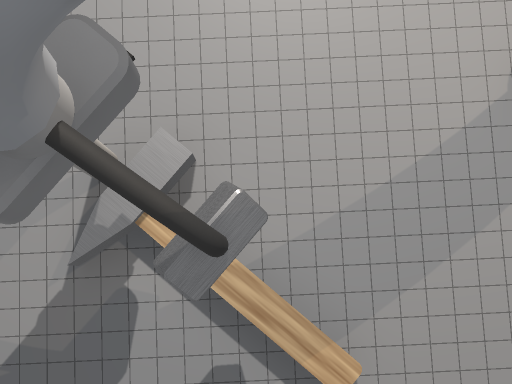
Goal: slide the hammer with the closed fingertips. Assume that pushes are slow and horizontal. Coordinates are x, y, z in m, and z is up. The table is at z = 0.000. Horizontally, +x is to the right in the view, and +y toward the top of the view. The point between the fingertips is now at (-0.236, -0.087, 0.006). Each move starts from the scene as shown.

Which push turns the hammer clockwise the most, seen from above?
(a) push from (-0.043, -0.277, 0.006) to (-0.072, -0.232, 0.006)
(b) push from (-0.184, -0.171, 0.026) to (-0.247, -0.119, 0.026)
(b)

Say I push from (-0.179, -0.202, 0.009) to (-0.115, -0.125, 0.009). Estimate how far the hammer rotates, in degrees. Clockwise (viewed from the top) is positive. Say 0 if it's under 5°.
-44

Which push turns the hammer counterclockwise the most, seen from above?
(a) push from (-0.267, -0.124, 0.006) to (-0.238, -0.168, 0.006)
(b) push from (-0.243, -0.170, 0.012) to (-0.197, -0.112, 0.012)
(a)

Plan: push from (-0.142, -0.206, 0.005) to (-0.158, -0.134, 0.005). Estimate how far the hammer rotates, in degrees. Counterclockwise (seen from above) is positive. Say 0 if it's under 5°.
34

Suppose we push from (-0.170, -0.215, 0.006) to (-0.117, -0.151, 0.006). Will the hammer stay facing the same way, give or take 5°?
No.

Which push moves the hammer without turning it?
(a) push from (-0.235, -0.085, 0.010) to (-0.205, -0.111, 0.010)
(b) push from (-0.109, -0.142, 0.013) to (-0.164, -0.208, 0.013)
(a)

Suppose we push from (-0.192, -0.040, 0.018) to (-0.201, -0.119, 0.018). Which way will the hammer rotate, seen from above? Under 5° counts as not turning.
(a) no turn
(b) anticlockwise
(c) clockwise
c

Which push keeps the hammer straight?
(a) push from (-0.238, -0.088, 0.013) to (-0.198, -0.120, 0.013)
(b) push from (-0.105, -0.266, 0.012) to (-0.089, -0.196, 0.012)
(a)
